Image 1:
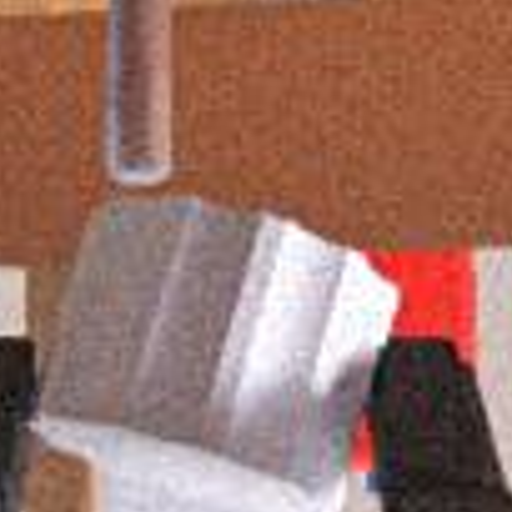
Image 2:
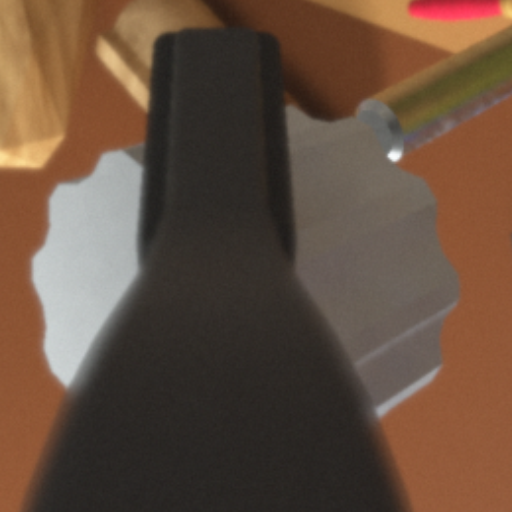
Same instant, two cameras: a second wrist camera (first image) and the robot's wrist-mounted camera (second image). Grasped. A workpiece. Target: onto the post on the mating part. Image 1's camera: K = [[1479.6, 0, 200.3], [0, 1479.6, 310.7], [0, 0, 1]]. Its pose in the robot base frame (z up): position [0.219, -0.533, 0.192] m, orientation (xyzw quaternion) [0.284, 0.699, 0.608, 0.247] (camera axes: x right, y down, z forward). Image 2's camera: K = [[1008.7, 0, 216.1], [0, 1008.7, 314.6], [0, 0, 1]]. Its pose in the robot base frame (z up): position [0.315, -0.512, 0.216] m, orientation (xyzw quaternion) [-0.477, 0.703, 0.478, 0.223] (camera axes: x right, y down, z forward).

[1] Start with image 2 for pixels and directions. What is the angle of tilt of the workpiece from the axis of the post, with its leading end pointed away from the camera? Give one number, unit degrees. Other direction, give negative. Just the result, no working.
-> 17
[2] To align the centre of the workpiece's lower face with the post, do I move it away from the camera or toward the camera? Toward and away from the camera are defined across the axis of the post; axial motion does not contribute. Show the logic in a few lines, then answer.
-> Image 2: leading end at (313, 267), post at (373, 134)
Image 1: leading end at (242, 260), post at (139, 178)
Let g be the gap along the axis, d the offset away from image 2's camera, and s the offset downward in image 2
s ≈ 7.1 mm
In image 2 it looks 9.3 mm out along the axis: 0.78 g + 0.63 d - 0.03 s = 9.3
In image 1 it looks 8.8 mm across the axis (right is positive): 0.81 d + 0.59 s = 8.8
Solving: g = 7.6 mm, d = 5.7 mm
Final answer: toward
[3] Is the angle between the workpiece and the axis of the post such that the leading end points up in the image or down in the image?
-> down
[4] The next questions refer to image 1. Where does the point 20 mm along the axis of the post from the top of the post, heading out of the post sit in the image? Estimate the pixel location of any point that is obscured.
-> (138, 407)
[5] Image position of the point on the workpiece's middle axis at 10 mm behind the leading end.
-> (209, 369)
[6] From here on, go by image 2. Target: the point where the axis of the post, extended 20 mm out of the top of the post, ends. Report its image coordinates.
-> (179, 239)
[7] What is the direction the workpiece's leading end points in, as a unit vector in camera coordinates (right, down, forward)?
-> [0.66, -0.30, 0.69]
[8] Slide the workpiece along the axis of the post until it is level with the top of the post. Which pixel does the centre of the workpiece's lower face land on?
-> (377, 229)
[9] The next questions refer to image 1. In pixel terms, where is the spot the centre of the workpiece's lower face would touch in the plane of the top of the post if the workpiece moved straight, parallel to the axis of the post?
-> (242, 172)
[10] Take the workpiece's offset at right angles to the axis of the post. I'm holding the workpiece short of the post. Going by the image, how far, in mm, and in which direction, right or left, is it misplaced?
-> 8.9 mm, right
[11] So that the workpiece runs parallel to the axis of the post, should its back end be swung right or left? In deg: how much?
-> 17° right
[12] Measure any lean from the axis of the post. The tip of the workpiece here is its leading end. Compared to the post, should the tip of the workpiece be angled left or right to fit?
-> Left.
